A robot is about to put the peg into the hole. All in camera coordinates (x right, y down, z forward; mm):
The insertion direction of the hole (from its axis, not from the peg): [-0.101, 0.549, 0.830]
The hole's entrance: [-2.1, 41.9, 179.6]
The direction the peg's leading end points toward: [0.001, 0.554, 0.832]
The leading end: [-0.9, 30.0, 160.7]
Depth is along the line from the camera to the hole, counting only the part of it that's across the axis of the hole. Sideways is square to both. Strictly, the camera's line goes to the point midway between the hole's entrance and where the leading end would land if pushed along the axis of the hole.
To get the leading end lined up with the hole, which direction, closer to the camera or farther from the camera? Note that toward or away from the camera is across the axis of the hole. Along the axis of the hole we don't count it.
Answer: farther
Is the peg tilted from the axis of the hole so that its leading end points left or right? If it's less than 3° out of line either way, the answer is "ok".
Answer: right
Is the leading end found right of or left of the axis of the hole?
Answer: left
